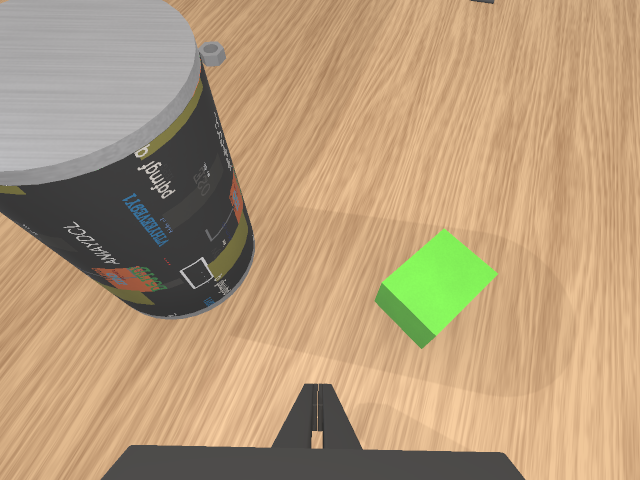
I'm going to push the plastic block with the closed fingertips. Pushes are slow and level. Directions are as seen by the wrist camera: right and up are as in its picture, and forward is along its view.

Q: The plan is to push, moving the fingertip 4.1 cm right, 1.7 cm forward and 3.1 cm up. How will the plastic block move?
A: It slides along with almost no turn.
